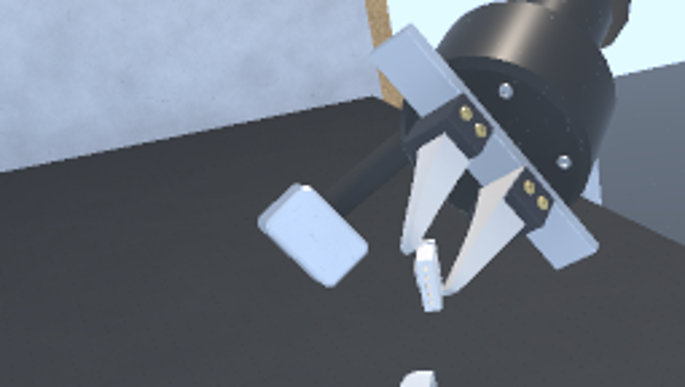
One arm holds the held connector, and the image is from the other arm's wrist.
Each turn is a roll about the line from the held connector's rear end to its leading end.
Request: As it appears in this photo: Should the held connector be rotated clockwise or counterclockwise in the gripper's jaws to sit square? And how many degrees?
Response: counterclockwise, 32 degrees
